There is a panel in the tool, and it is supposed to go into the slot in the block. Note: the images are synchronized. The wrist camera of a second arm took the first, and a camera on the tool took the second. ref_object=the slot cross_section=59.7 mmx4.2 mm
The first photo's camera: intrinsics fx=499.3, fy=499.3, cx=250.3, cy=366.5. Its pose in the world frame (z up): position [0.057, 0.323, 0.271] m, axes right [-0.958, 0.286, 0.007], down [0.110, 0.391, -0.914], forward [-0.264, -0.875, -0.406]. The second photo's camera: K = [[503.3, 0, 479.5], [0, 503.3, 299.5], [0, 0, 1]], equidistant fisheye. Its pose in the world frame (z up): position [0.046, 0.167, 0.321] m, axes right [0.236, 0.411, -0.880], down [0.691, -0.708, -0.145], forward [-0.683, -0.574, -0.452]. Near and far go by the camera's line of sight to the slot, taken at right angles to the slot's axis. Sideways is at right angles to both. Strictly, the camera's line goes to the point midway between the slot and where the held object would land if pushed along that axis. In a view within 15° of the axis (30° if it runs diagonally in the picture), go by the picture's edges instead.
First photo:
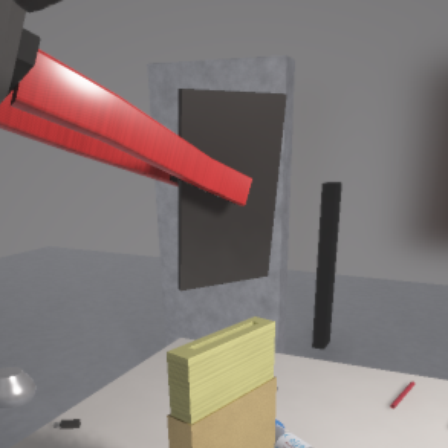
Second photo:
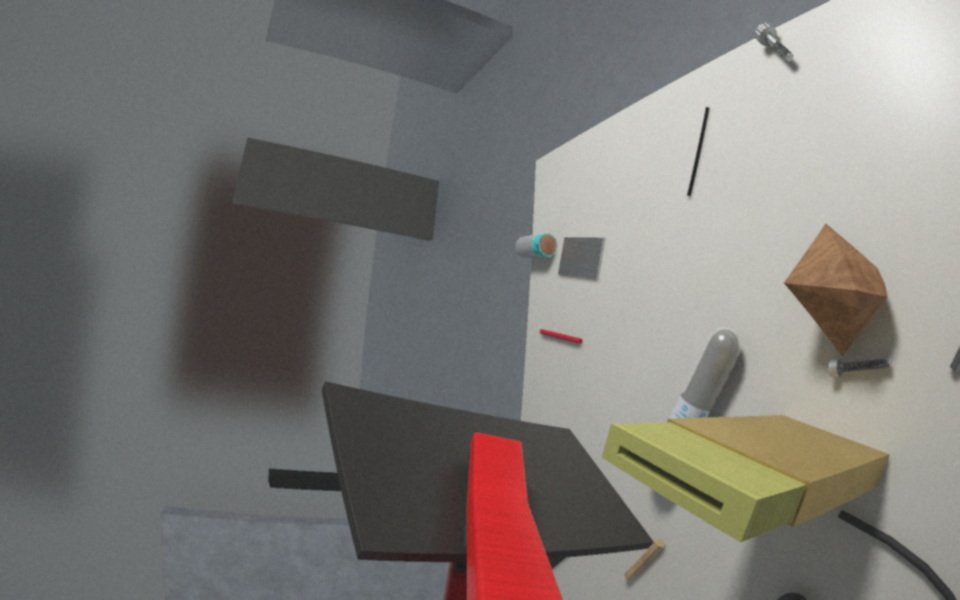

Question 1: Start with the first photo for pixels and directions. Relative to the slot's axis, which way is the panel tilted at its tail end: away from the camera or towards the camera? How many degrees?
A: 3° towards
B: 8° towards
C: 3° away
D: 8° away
B
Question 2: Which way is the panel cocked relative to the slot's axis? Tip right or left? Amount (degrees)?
4° left
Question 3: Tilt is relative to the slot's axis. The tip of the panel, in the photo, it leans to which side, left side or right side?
left
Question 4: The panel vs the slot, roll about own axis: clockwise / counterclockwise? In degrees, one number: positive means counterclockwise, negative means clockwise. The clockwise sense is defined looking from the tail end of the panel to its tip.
-19
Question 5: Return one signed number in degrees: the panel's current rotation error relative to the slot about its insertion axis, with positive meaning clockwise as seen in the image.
19
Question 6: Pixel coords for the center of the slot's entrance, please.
(226, 334)
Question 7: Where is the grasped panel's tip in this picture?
(225, 282)
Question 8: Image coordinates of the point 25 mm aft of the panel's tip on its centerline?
(227, 240)
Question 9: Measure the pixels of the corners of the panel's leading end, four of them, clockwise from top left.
(177, 289), (264, 274), (268, 276), (180, 291)
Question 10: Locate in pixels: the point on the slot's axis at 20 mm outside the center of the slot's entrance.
(225, 302)
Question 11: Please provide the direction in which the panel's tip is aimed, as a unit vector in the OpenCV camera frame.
[-0.08, 0.85, 0.53]
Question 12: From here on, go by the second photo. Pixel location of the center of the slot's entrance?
(665, 476)
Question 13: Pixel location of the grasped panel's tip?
(606, 484)
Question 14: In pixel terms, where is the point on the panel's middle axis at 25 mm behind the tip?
(556, 481)
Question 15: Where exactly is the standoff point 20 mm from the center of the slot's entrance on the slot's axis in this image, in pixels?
(630, 481)
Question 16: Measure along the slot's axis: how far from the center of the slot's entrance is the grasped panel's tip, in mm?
32 mm
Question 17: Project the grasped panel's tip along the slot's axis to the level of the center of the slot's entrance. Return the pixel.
(665, 477)
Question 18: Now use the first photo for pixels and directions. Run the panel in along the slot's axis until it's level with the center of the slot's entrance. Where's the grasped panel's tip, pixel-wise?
(225, 334)
